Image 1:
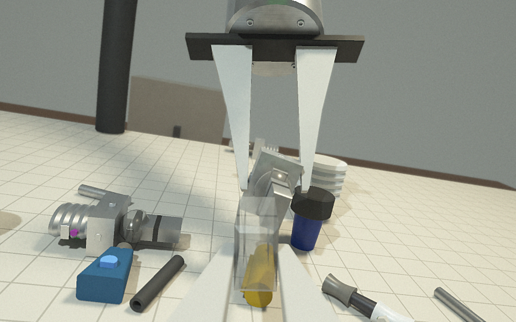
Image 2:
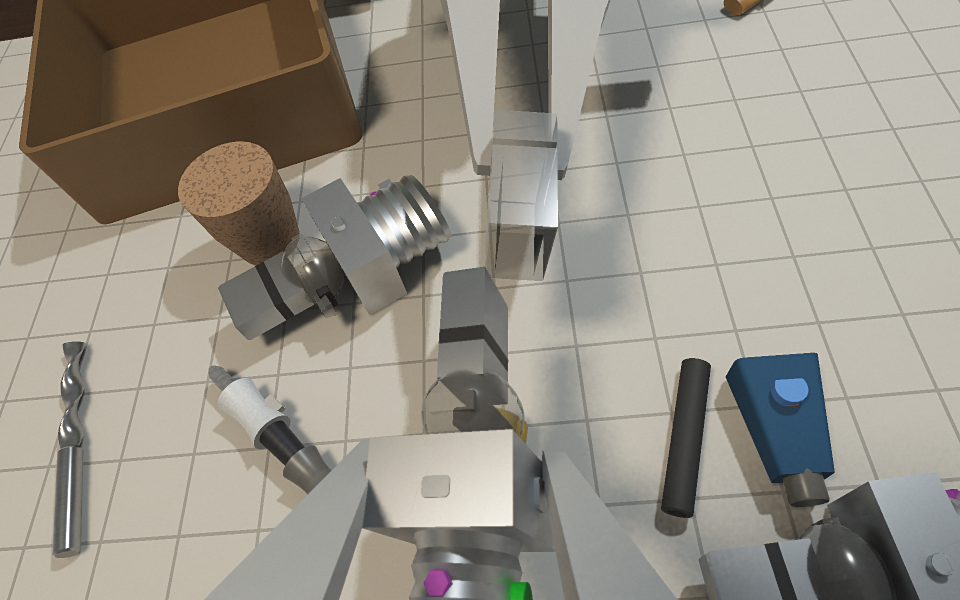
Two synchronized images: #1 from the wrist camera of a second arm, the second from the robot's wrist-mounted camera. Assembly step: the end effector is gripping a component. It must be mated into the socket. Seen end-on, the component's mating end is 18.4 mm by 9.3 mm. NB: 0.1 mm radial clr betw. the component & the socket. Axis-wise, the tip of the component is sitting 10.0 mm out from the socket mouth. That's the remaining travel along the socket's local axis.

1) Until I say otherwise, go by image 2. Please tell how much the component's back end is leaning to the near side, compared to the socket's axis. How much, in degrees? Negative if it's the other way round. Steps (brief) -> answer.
If it were straight, the component would be seen about 62° from end-on
It's seen about 61° from end-on
Its back end leans 62 - 61 = 1° to the near side, so its tip points to the far side
=> +1

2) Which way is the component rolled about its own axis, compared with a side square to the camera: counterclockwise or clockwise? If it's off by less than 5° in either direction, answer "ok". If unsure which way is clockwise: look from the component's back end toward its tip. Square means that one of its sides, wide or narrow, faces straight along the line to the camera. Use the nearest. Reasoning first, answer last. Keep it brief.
Across its tip, its midline runs from (458, 291) to (496, 286)
Square to the camera, that would run from (457, 288) to (497, 289)
So it's rolled about 18° counterclockwise
=> Counterclockwise

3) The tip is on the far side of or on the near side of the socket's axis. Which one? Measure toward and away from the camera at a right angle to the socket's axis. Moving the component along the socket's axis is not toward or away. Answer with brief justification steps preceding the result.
Image 2: tip at (477, 288), socket at (517, 255)
Image 1: tip at (276, 212), socket at (256, 222)
Let g be the gap along the axis, d the offset away from image 2's camera, and s the offset to the right in image 2
s ≈ -8.8 mm
In image 2 it looks 7.6 mm out along the axis: 0.86 g + 0.51 d + 0.02 s = 7.6
In image 1 it looks 5.0 mm out along the axis: 0.37 g - 0.93 d + 0.04 s = 5.0
Solving: g = 10.1 mm, d = -1.7 mm
=> Near side

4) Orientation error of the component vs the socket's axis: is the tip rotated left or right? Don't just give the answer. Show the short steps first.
Tip at (477, 288)
50 mm back along its center line: (470, 528)
If it were straight, that would be at (462, 528)
The difference has a component of 7.5 px right
At about 5.44 px/mm, that's 7.5 / 5.44 = 1.4 mm
Its back end leans asin(1.4 / 50) = 2° that way, so its tip points left
=> Left

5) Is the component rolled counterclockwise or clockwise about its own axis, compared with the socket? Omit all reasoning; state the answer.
Counterclockwise

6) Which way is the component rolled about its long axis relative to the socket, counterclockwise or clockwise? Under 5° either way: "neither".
Counterclockwise

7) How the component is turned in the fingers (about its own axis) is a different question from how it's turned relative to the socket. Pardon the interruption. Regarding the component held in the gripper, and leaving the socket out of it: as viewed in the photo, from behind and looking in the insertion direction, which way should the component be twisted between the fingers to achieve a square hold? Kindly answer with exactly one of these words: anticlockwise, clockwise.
clockwise

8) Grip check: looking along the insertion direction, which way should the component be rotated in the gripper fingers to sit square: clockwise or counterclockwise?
Clockwise

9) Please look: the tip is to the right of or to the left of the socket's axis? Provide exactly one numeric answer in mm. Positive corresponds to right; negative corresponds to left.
-8.8

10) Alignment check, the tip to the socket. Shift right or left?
Right
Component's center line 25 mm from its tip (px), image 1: (272, 195)
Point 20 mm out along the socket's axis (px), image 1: (257, 207)
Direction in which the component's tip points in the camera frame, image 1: [0.01, 0.23, -0.97]
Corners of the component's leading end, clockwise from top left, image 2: (444, 272), (484, 266), (506, 304), (470, 308)
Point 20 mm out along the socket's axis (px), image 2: (515, 335)
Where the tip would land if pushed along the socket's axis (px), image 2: (479, 250)
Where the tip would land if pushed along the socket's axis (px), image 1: (277, 220)

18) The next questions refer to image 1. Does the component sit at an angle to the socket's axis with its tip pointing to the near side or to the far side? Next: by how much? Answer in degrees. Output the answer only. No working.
Far side, 1°

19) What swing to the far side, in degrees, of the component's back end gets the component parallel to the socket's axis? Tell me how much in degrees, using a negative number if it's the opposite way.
+1
